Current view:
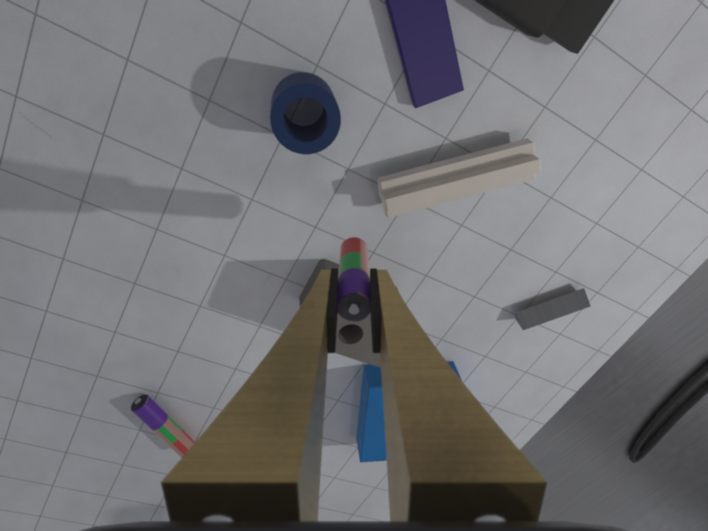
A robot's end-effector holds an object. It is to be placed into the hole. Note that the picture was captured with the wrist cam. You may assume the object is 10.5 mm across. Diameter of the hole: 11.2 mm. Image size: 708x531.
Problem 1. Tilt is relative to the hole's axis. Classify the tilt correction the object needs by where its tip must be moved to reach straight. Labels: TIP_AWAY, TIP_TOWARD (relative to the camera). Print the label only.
TIP_TOWARD

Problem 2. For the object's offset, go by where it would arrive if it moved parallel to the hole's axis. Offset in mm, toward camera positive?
44 mm

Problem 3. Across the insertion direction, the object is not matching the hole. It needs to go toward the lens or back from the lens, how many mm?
Back from the lens, 44 mm.

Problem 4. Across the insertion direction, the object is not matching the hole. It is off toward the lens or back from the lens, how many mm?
Toward the lens, 44 mm.

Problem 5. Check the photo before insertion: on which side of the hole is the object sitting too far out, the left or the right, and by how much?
The right, 9 mm

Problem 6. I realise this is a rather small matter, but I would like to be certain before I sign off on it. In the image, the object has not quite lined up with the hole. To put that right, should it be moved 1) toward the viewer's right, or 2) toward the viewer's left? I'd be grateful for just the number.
2

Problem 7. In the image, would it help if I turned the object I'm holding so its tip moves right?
No

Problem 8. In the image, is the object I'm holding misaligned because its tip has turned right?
Yes

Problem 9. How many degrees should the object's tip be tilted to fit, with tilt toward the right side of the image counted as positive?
-6.1°
